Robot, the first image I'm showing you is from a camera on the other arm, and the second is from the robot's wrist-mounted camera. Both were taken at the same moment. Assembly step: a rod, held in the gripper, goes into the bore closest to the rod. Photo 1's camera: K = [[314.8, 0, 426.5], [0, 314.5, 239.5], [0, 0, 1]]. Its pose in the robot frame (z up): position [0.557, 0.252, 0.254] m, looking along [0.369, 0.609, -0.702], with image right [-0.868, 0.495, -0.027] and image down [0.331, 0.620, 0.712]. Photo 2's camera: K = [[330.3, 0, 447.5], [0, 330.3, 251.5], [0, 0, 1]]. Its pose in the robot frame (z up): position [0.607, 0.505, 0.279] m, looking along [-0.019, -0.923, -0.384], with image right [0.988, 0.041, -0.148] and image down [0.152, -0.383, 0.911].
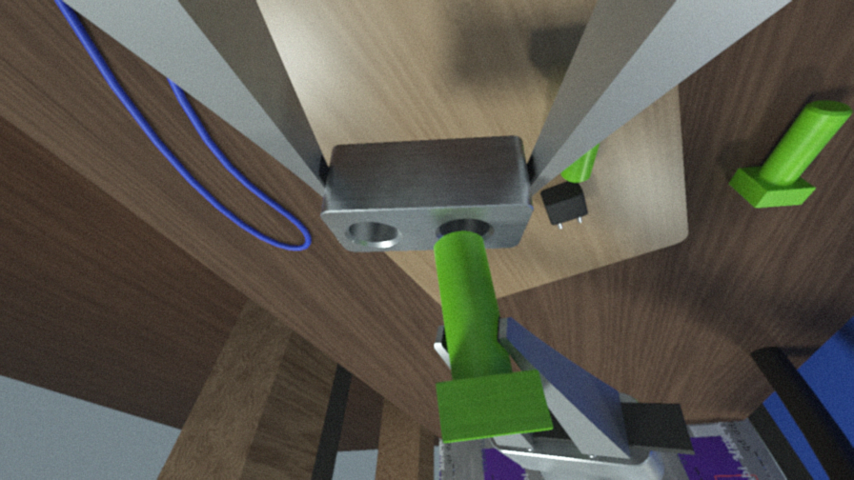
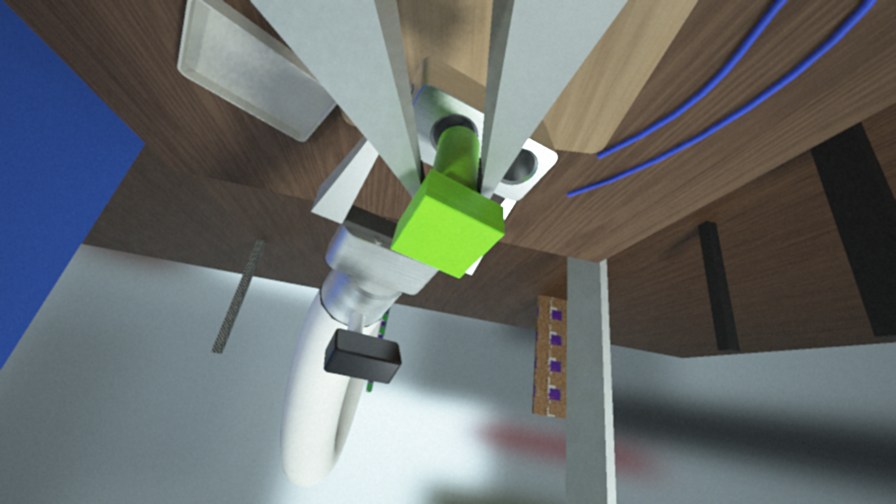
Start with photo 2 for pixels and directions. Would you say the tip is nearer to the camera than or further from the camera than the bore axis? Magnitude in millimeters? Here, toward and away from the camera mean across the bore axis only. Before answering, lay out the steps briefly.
Photo 2: tip at (459, 144), bore at (454, 137)
Photo 1: tip at (457, 241), bore at (464, 232)
Let g be the gap along the axis, d the offset away from photo 2's camera, and s the offset to the right in photo 2
s ≈ 2.8 mm
In photo 2 it looks 4.1 mm out along the axis: 0.52 g + 0.85 d - 0.01 s = 4.1
In photo 1 it looks 3.8 mm out along the axis: 0.89 g - 0.39 d + 0.23 s = 3.8
Solving: g = 4.5 mm, d = 2.1 mm
Final answer: further, 2.1 mm
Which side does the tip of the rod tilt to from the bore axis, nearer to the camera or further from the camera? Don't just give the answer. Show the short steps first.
Tip at (459, 144)
50 mm back along its center line: (451, 198)
If it were straight, that would be at (463, 202)
The difference has a component of 4.2 px nearer to the camera
At about 1.57 px/mm, that's 4.2 / 1.57 = 2.7 mm
Its back end leans asin(2.7 / 50) = 3° that way, so its tip points further from the camera
Final answer: further
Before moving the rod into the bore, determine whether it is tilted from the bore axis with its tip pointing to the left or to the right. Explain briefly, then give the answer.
Tip at (459, 144)
50 mm back along its center line: (451, 198)
If it were straight, that would be at (463, 202)
The difference has a component of 12.1 px to the left
At about 2.08 px/mm, that's 12.1 / 2.08 = 5.8 mm
Its back end leans asin(5.8 / 50) = 7° that way, so its tip points to the right
Final answer: right
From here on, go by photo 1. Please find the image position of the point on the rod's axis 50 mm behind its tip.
(477, 348)
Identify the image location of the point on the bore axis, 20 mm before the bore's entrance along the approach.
(466, 271)
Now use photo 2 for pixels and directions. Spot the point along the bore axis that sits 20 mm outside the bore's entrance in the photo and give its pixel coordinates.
(455, 157)
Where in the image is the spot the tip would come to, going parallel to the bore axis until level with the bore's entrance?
(459, 139)
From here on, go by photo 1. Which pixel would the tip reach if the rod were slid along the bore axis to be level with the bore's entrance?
(457, 232)
